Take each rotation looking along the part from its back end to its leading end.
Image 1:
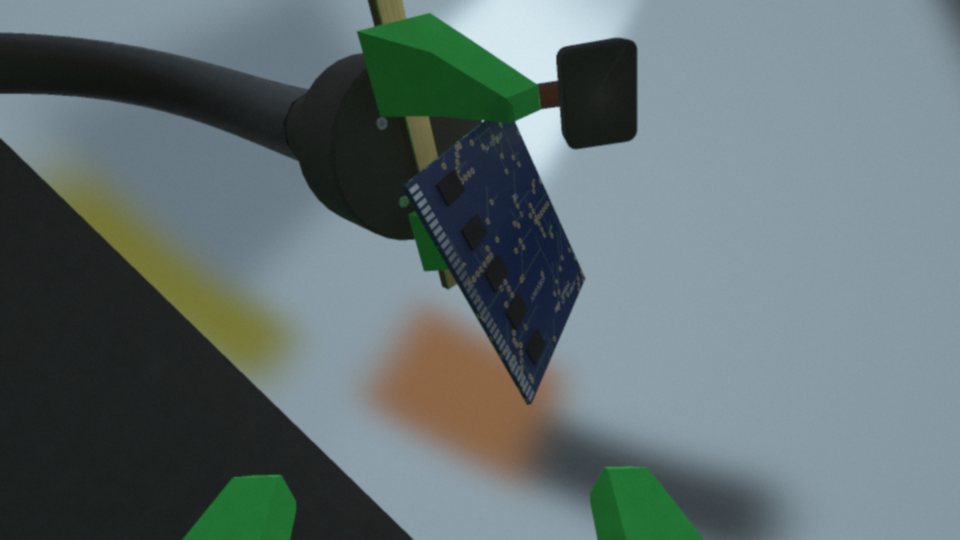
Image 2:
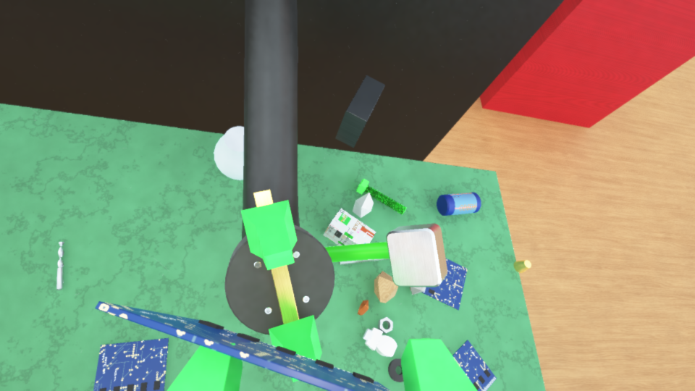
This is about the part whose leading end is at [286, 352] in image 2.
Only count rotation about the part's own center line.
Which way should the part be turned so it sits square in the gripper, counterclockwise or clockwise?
counterclockwise

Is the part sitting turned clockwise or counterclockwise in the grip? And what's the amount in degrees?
19 degrees clockwise
